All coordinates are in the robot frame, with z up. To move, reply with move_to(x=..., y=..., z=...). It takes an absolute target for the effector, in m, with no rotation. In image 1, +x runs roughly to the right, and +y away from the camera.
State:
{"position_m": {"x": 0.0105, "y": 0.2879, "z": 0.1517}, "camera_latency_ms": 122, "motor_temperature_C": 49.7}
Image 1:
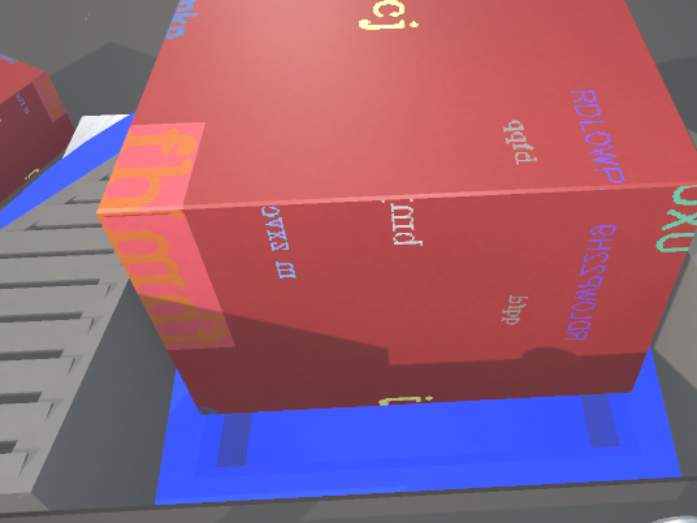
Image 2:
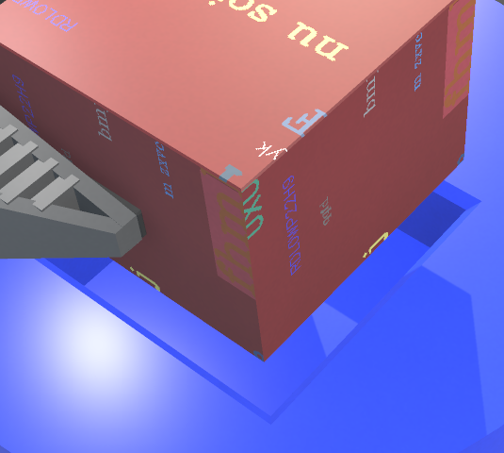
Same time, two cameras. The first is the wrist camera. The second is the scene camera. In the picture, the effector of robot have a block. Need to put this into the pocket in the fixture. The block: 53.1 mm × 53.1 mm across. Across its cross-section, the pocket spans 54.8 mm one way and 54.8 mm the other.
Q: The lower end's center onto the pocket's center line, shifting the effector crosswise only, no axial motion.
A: move_to(x=0.0105, y=0.2878, z=0.1517)
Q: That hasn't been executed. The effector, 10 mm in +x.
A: move_to(x=0.0205, y=0.2879, z=0.1517)
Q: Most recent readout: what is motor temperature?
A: 49.7 C
